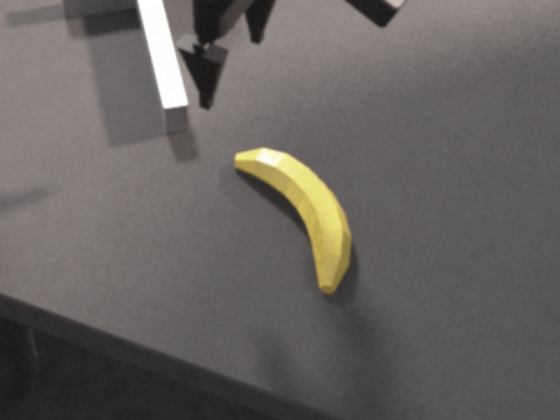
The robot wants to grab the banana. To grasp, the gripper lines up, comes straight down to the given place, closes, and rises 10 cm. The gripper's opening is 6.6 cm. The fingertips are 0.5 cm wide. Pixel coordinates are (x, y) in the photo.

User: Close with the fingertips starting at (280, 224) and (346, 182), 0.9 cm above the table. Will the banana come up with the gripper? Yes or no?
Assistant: Yes
